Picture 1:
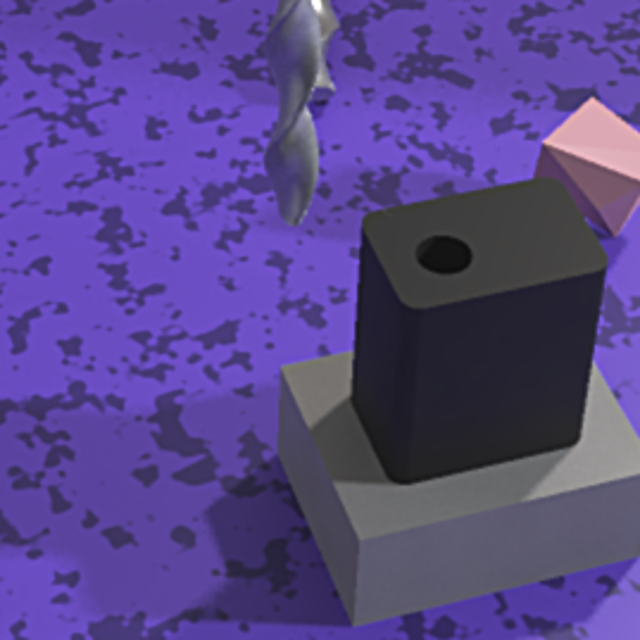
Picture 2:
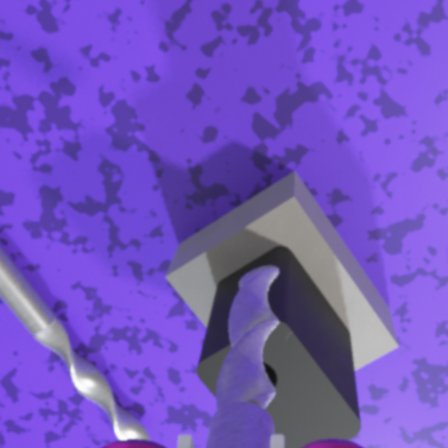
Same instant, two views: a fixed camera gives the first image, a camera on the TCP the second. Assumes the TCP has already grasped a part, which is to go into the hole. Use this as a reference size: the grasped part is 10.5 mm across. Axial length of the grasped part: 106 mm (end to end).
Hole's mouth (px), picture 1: [443, 254]
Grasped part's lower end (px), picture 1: [290, 208]
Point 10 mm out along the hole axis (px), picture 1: [447, 214]
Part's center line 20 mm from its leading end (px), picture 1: [291, 125]
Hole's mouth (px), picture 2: [256, 379]
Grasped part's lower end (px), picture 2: [258, 277]
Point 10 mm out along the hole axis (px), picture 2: [254, 401]
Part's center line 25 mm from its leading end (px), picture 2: [253, 327]
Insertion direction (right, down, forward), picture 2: [0.00, -0.40, 0.92]
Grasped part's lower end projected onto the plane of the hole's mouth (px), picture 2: [259, 272]
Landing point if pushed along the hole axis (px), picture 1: [289, 218]
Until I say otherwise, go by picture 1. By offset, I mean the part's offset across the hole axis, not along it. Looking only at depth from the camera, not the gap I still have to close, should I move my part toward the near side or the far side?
Toward the near side.
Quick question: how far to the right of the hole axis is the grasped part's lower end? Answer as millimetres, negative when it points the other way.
-29.2
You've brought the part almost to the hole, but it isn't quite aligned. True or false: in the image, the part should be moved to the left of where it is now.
False
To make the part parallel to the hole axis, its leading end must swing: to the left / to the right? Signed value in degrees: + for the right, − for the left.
-1
